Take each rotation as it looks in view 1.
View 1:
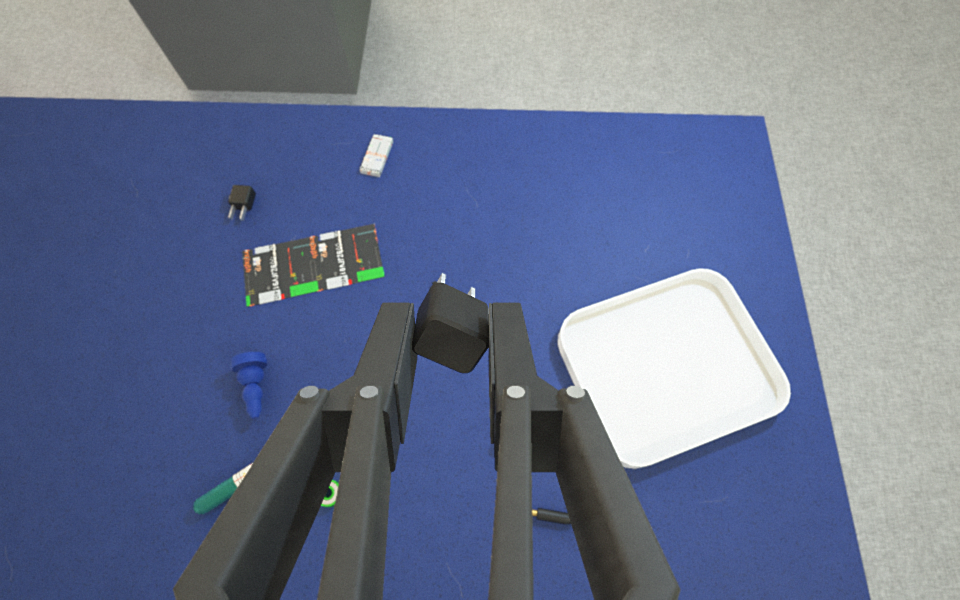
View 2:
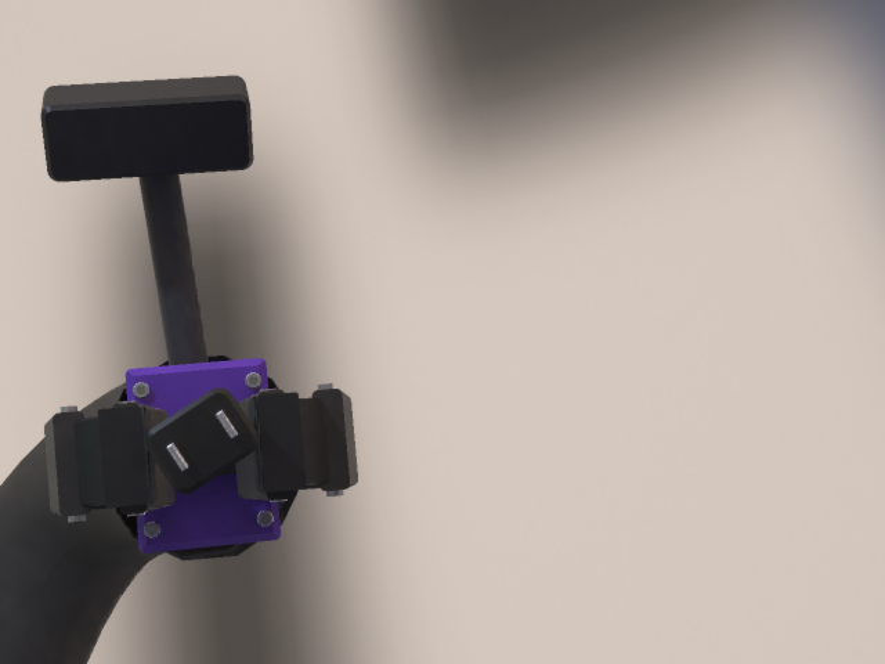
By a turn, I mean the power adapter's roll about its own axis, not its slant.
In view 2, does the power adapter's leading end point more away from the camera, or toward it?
toward

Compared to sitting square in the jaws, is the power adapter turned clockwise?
yes

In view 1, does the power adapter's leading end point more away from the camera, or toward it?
away
